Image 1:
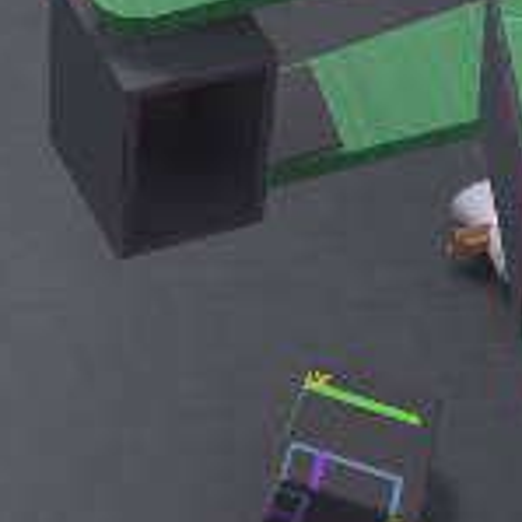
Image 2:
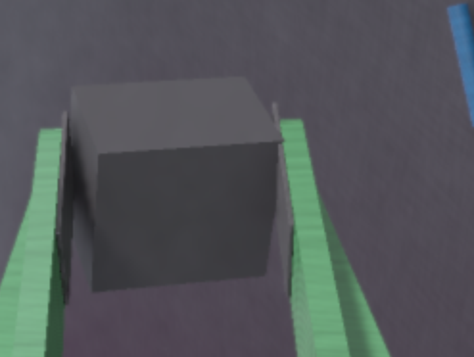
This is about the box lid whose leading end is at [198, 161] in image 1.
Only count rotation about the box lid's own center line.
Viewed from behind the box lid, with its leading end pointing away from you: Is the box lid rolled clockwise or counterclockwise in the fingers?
counterclockwise

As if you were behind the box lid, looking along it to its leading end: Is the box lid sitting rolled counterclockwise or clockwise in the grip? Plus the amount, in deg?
counterclockwise, 13°

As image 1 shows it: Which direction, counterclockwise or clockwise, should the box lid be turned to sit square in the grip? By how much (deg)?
counterclockwise, 13°

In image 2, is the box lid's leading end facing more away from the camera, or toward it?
away

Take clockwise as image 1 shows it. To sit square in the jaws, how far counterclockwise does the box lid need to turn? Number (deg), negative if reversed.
13
